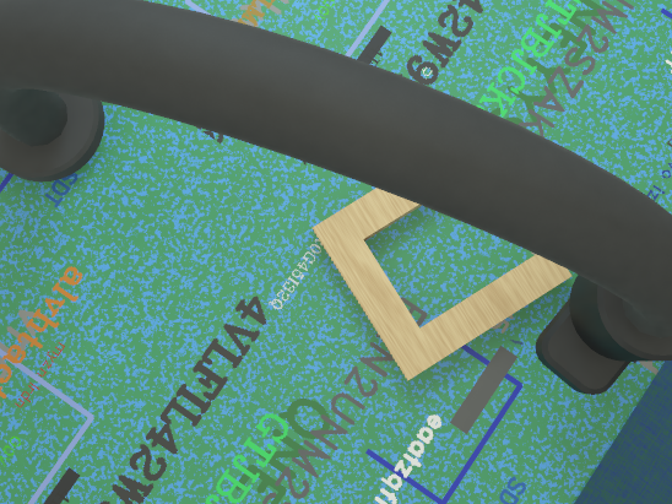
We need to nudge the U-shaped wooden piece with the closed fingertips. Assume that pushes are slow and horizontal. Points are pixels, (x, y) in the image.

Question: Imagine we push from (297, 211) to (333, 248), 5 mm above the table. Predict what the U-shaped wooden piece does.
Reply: It slides, and turns counterclockwise by about 10° (seen from above).
